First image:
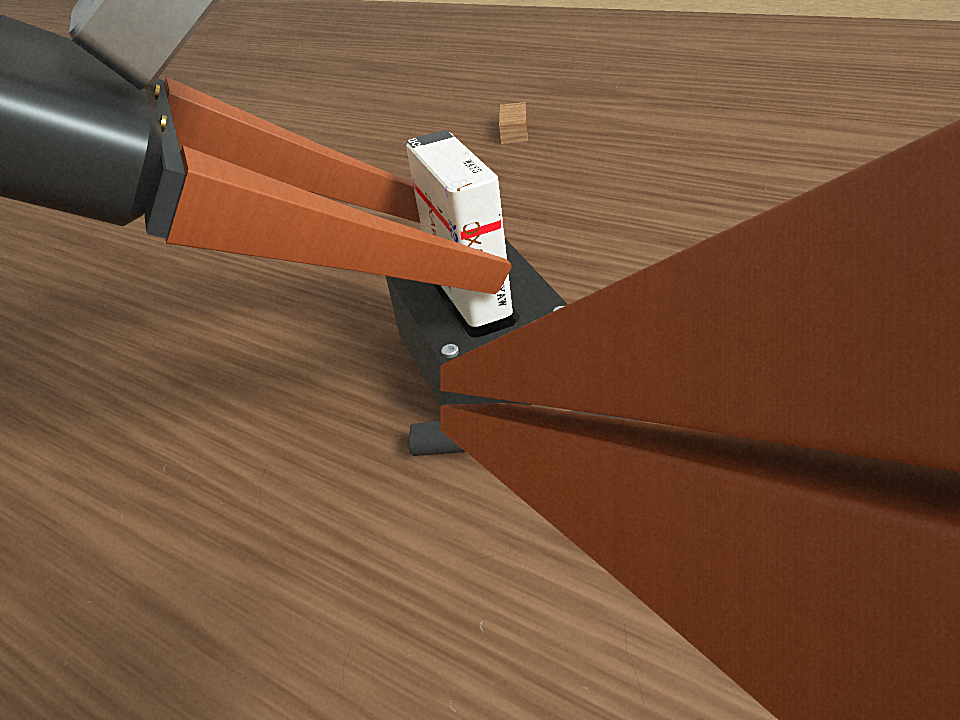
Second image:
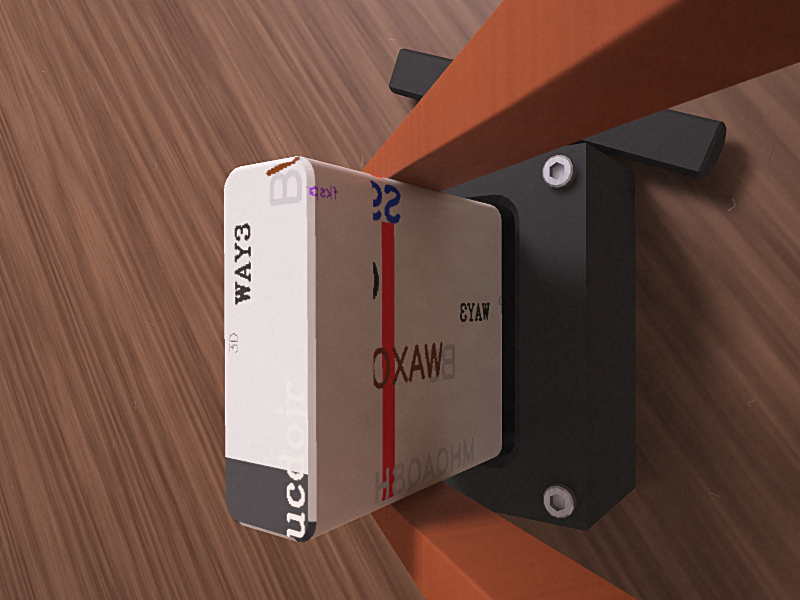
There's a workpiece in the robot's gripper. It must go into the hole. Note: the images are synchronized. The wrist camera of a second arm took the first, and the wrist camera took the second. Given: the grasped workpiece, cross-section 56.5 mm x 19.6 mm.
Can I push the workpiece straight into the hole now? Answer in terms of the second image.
Yes. It's lined up and straight, so slide it straight in.
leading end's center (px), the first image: (468, 290)
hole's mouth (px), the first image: (469, 294)
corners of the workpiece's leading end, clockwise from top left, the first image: (429, 267), (464, 256), (512, 315), (473, 328)
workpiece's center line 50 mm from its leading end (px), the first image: (452, 184)
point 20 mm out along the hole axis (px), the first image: (463, 255)
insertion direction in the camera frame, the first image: [0.12, 0.77, 0.62]
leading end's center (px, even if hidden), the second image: (464, 330)
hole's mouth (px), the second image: (469, 330)
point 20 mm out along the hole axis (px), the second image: (422, 334)
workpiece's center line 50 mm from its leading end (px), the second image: (315, 343)
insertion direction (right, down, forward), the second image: [0.58, 0.00, 0.82]
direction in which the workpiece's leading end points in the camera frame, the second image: [0.58, -0.01, 0.81]
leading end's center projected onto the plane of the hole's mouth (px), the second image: (469, 330)
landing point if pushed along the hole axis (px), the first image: (469, 294)
